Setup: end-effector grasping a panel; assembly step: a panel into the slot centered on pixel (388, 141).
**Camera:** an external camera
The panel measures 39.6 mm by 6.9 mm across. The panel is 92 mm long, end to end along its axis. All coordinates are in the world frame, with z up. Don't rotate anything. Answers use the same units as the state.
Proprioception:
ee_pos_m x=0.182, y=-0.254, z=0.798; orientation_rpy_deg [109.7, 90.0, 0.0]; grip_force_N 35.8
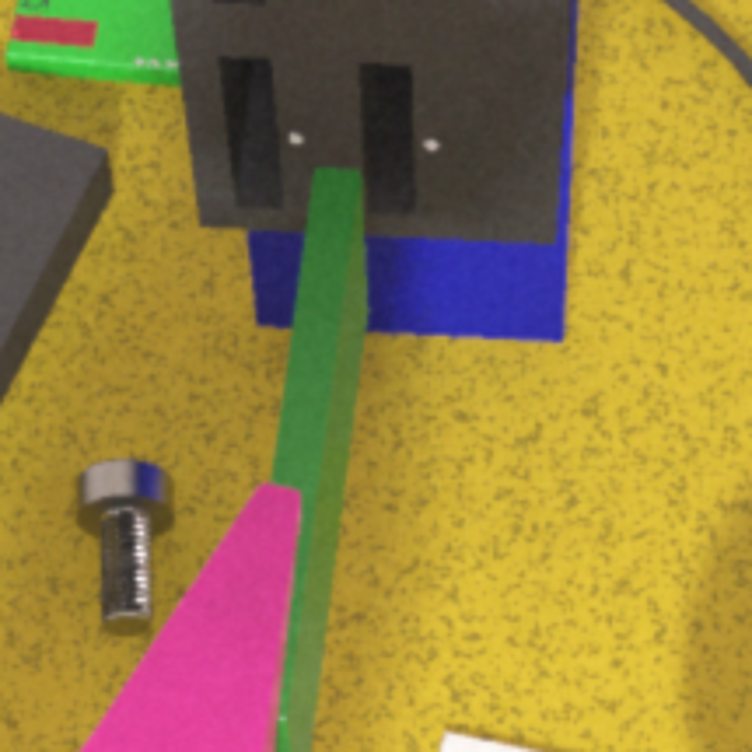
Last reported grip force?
35.8 N

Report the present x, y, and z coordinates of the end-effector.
x=0.182, y=-0.254, z=0.798
